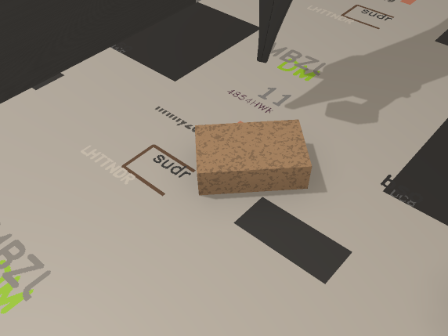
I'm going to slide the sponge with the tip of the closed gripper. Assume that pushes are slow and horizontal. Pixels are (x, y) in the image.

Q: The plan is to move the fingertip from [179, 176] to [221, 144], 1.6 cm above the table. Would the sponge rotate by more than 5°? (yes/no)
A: yes
